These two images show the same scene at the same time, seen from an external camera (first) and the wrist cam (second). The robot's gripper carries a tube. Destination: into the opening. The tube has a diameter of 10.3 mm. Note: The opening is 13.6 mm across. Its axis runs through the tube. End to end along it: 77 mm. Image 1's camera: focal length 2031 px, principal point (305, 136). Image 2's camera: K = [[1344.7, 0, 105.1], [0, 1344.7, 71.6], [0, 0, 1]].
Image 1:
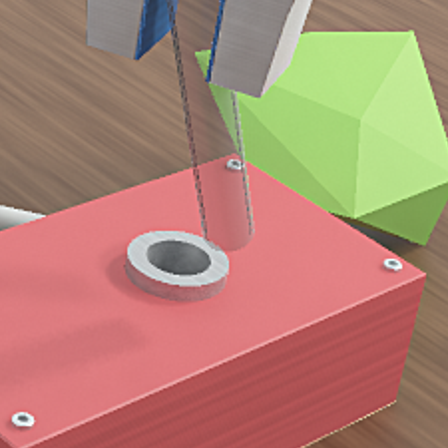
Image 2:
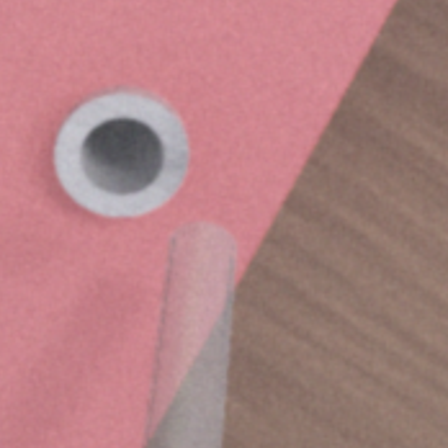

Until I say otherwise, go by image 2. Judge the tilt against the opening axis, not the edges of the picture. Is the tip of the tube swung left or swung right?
It's swung right.
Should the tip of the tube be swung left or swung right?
It should be swung left.
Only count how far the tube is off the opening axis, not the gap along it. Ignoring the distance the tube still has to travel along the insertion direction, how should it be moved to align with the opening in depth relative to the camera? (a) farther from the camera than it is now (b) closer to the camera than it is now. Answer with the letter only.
b
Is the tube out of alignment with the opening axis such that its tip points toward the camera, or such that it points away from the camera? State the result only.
Toward
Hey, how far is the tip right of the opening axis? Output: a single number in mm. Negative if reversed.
10.7
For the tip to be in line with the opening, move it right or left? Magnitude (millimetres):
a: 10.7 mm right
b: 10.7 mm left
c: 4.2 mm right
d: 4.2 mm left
b
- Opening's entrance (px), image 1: (178, 257)
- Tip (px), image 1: (228, 233)
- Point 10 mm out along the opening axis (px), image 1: (185, 216)
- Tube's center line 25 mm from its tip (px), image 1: (215, 142)
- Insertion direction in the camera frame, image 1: [-0.18, 0.87, 0.45]
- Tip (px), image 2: (202, 245)
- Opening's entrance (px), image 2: (122, 156)
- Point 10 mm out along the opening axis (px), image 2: (123, 183)
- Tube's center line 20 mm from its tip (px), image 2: (191, 350)
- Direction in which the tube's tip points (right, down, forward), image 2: [0.13, -0.64, 0.76]
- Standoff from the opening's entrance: 14.5 mm
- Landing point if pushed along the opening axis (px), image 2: (195, 203)
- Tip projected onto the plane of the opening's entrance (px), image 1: (217, 293)
